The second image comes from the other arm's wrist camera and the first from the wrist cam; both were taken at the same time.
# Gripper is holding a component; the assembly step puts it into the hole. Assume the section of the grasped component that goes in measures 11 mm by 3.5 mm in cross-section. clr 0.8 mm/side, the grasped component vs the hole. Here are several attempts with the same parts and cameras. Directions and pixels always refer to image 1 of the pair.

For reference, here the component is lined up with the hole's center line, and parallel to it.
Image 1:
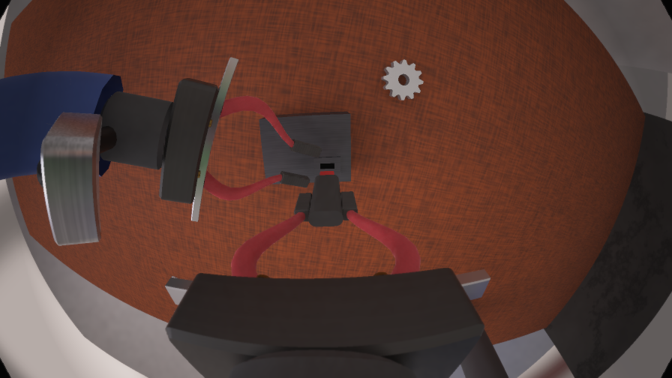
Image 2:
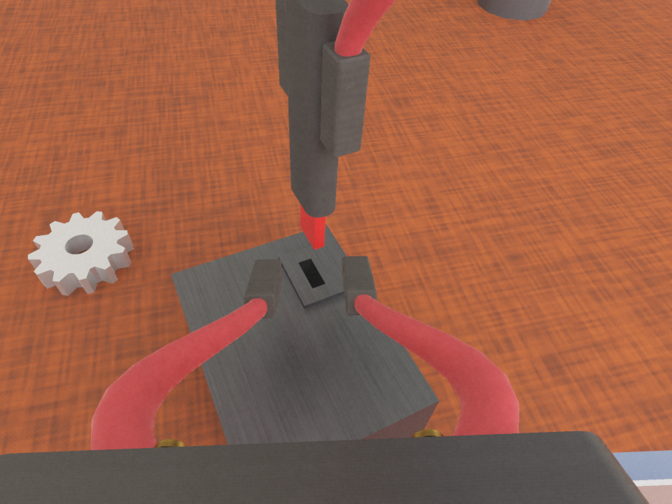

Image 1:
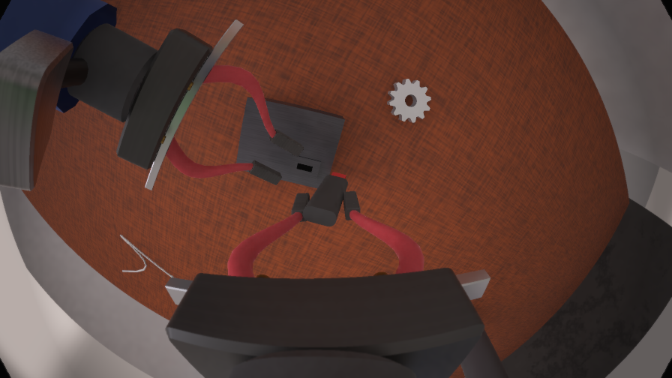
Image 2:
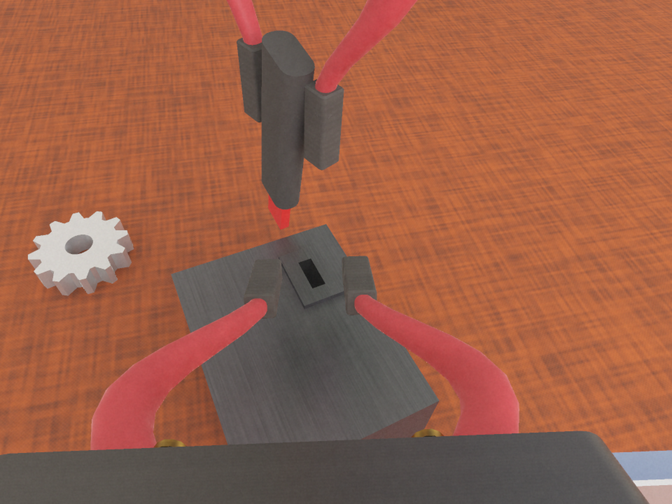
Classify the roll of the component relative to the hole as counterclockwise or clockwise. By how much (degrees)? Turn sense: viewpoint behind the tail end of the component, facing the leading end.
4 degrees counterclockwise

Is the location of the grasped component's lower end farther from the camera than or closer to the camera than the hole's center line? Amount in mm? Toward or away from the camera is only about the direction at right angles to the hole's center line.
3.9 mm farther
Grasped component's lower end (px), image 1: (339, 175)
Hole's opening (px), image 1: (304, 167)

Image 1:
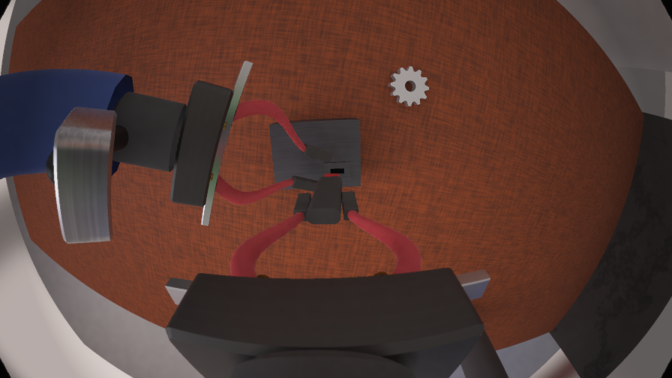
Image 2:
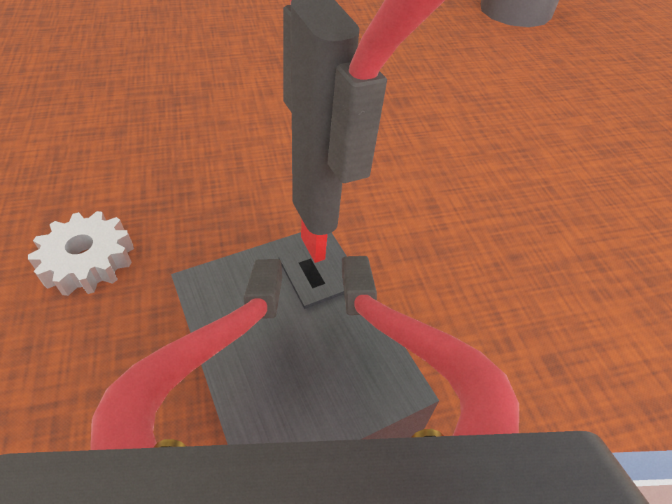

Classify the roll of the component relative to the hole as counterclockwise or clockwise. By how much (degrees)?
0 degrees

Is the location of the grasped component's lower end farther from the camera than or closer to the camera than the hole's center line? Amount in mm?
2.2 mm closer
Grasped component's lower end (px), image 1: (331, 175)
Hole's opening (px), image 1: (337, 171)

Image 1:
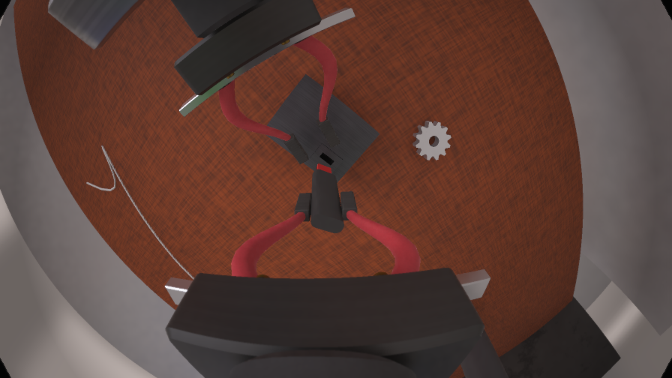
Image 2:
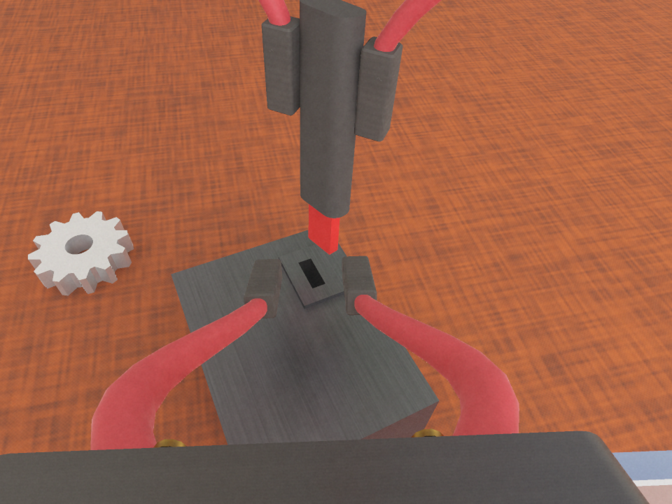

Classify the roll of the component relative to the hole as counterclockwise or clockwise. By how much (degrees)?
16 degrees counterclockwise

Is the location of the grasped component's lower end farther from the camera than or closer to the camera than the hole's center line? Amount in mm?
3.6 mm farther
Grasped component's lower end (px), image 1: (323, 167)
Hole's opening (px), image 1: (326, 159)

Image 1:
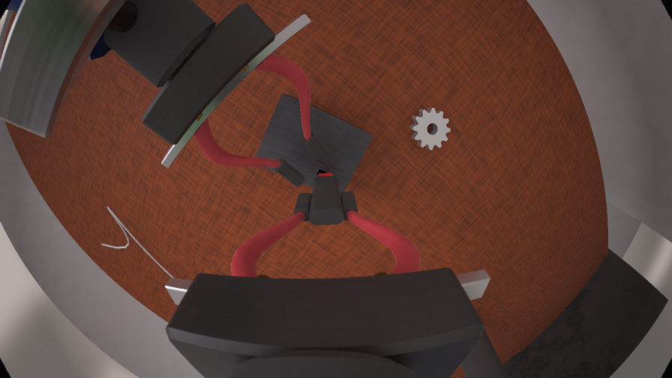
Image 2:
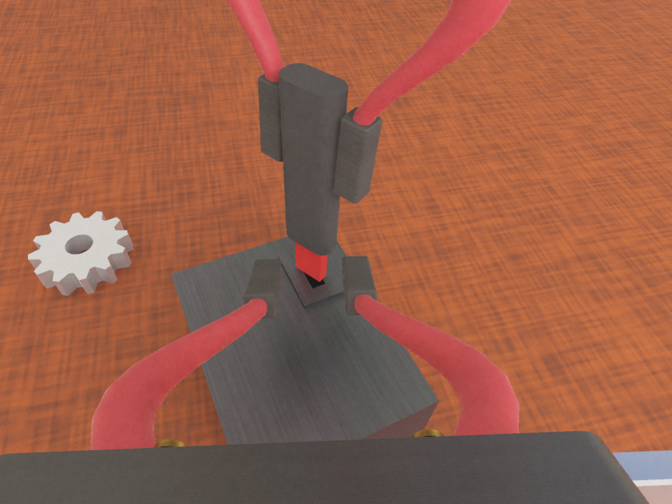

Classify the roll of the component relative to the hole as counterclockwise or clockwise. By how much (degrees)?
28 degrees counterclockwise

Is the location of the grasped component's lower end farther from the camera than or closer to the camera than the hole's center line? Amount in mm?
0.2 mm farther
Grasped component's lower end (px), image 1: (325, 175)
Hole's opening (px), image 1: (325, 174)
